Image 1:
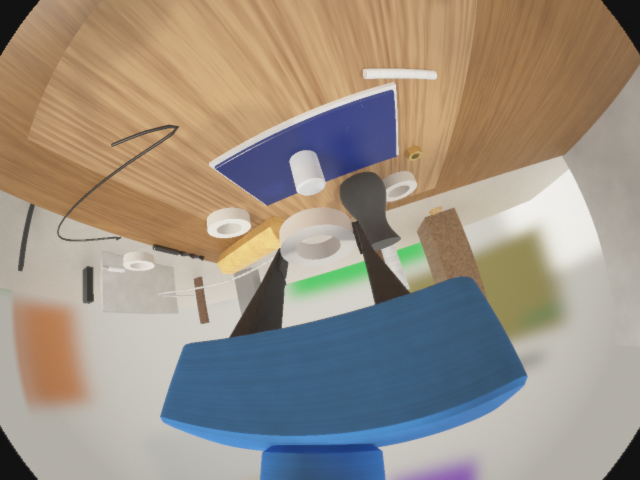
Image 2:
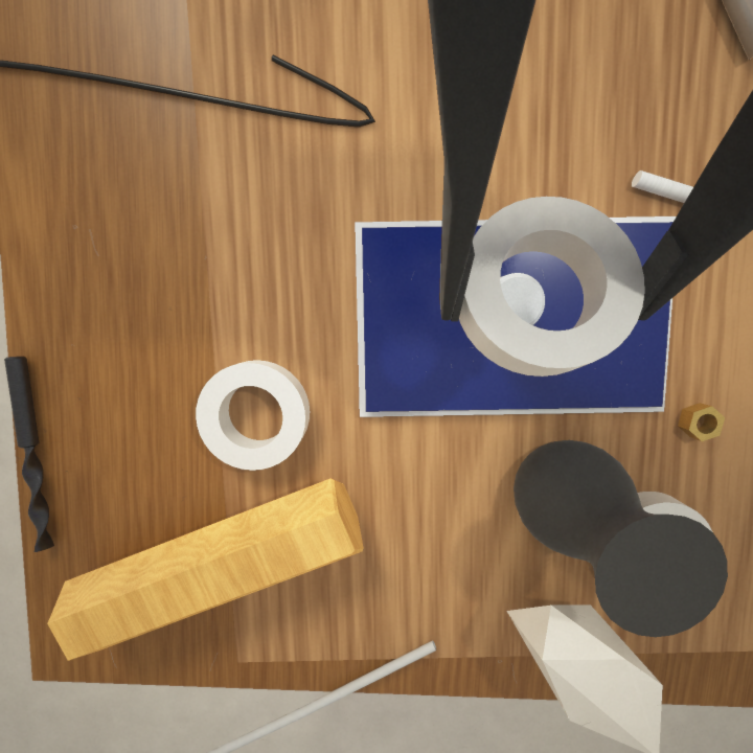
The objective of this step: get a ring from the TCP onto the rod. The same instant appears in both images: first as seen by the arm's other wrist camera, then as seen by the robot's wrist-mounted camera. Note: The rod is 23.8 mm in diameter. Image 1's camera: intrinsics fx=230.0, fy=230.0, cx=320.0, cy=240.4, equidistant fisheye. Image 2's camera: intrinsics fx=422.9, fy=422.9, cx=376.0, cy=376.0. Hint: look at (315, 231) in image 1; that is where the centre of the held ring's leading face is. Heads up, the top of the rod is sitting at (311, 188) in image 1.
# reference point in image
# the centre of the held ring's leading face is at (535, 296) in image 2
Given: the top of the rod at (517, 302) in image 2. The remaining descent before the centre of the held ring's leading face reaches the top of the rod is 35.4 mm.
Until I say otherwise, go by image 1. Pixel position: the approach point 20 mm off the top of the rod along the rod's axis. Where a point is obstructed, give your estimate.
(318, 210)
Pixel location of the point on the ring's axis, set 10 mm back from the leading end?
(317, 243)
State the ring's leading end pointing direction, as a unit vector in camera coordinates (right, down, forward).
[-0.15, -0.82, 0.55]
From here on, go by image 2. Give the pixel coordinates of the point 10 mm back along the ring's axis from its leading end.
(547, 284)
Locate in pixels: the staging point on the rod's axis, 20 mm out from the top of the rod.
(535, 299)
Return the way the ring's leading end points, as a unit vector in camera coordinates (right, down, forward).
[0.01, 0.16, 0.99]
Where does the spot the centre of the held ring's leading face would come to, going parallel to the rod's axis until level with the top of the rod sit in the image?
(503, 300)
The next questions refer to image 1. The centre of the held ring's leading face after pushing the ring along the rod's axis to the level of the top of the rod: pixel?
(304, 191)
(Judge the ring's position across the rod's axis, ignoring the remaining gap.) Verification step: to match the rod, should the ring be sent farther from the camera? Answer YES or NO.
NO
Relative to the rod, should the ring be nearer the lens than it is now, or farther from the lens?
Nearer
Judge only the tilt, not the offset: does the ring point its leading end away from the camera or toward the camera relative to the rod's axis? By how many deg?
16° away
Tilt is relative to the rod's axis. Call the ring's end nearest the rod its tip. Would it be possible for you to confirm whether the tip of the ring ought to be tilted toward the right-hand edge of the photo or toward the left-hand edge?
It ought to be tilted toward the left-hand edge.
